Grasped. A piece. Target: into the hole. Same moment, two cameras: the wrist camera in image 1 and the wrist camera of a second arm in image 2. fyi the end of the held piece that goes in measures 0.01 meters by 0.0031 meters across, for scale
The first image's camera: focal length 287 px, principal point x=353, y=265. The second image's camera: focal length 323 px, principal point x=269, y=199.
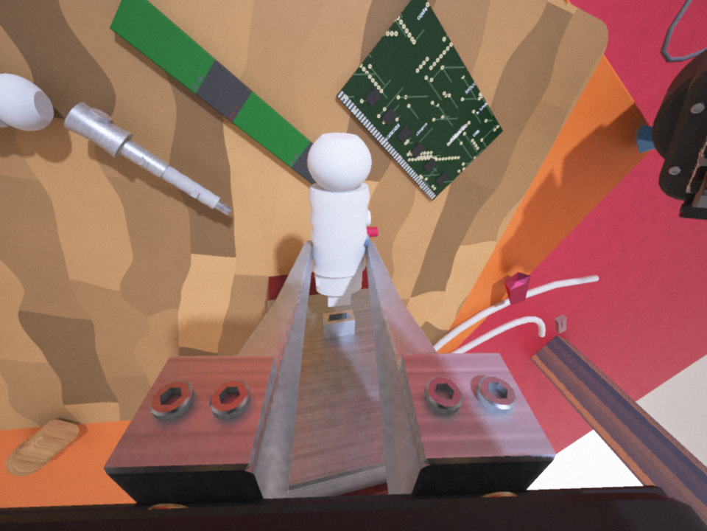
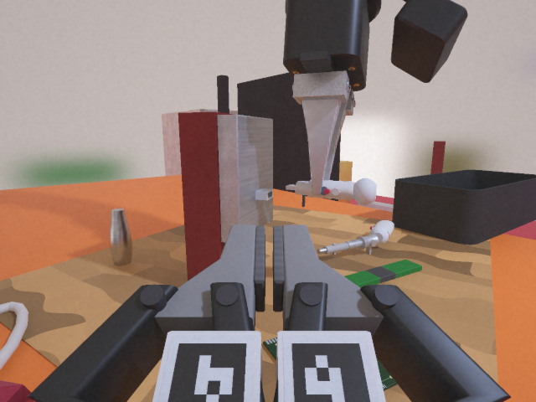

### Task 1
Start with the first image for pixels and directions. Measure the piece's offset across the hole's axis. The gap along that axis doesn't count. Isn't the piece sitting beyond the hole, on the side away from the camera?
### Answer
No
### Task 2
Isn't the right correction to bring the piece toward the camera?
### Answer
No
